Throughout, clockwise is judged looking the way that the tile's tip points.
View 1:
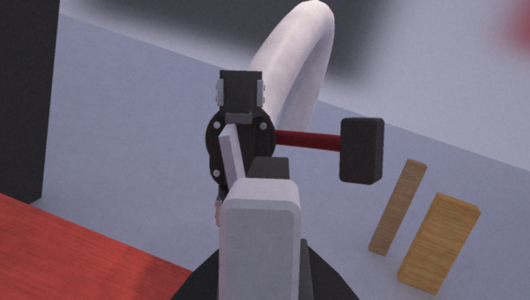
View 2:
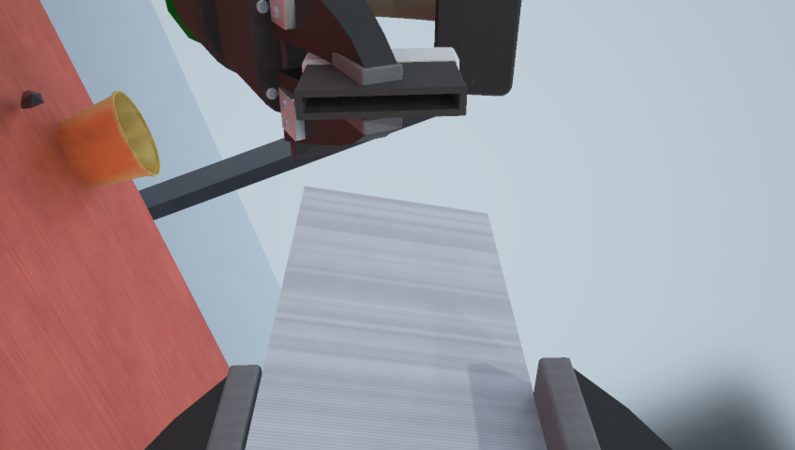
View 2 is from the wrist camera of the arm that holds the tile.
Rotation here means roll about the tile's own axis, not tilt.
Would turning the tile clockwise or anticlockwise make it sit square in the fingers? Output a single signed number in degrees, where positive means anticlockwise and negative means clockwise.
12
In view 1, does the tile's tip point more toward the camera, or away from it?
toward
